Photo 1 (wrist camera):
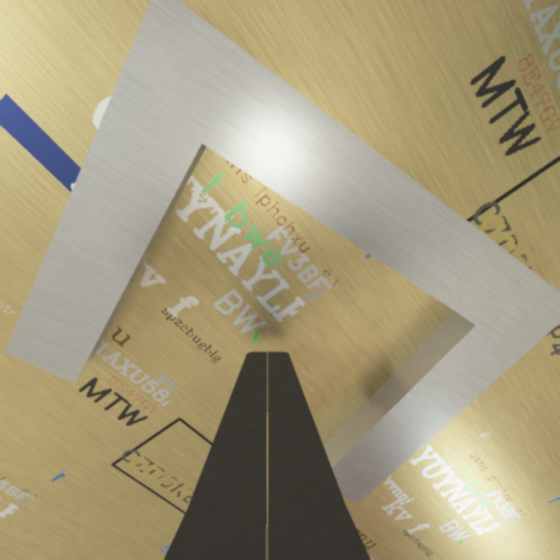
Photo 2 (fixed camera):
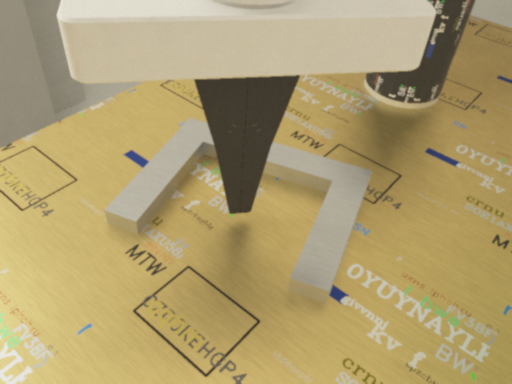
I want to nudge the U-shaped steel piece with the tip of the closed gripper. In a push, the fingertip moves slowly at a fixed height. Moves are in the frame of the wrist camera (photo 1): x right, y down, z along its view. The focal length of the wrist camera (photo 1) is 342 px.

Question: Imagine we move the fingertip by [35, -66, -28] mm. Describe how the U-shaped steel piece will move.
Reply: It slides along with almost no turn.
